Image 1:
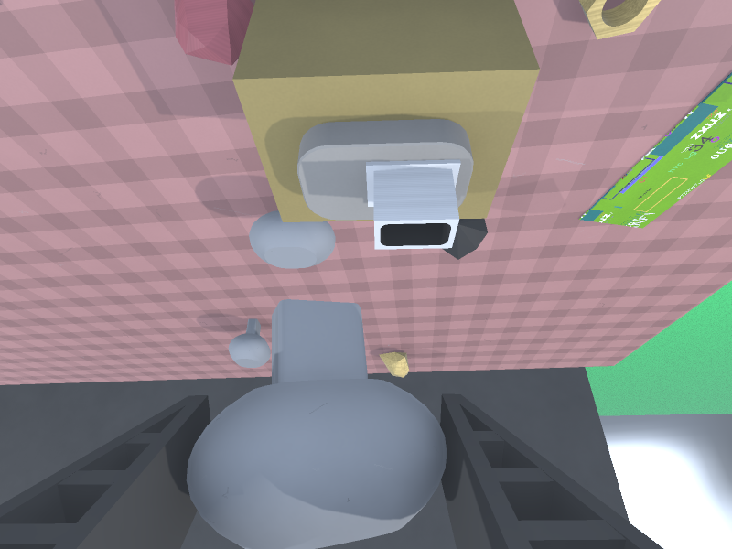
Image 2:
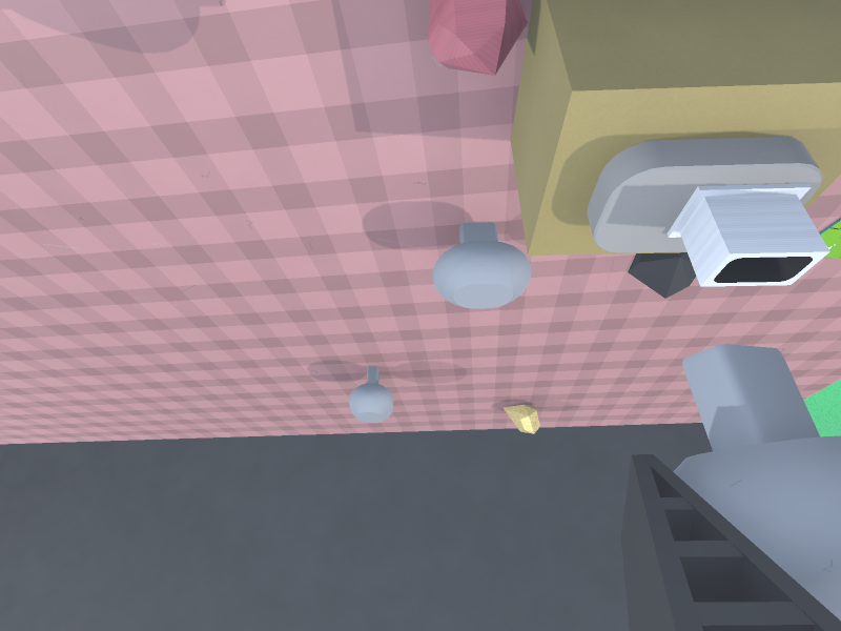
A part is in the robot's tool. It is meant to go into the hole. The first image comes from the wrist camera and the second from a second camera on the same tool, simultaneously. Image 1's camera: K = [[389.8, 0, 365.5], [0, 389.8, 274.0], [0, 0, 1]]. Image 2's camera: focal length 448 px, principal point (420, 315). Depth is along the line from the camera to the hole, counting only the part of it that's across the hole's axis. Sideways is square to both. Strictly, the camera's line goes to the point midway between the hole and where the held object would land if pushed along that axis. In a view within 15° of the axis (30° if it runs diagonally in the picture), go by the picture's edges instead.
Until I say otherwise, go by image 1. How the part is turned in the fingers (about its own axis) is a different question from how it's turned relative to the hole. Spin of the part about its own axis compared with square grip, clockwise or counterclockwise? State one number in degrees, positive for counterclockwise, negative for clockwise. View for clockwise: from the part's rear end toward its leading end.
-23
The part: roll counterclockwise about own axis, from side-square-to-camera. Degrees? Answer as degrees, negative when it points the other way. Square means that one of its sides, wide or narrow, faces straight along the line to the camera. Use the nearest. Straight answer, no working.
-17
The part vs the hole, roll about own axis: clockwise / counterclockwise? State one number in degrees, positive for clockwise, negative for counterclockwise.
25
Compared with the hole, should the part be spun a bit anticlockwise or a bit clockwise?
anticlockwise
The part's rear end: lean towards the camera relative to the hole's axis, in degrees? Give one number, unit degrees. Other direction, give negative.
-6
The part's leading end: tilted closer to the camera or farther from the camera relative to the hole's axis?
closer
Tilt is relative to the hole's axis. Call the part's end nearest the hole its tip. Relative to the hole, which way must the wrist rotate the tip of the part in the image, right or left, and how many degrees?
Right, 6 degrees
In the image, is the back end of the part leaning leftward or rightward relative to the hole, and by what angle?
Rightward, 6°
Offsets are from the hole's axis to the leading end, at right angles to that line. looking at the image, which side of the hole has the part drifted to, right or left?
left
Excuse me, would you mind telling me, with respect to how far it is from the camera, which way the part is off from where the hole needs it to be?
Too near the camera
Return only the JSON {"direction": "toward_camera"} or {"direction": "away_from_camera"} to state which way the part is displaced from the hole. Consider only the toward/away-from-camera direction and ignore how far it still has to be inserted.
{"direction": "toward_camera"}
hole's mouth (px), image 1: (414, 235)
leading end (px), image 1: (316, 308)
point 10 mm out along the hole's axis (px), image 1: (417, 267)
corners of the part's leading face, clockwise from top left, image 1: (281, 298), (361, 303), (347, 316), (272, 313)
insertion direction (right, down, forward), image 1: [0.00, -0.86, 0.51]
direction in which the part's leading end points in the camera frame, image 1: [-0.10, -0.91, 0.41]
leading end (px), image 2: (730, 354)
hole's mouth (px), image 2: (761, 270)
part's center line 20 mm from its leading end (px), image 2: (778, 473)
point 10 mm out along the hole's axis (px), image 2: (779, 307)
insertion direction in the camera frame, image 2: [0.00, -0.86, 0.51]
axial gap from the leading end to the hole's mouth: 26.3 mm
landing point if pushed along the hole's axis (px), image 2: (685, 239)
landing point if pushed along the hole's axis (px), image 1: (324, 208)
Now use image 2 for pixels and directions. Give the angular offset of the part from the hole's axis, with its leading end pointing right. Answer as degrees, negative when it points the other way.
0
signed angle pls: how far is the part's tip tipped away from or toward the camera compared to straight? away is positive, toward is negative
-8°
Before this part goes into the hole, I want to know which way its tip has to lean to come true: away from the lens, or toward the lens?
Away from the lens
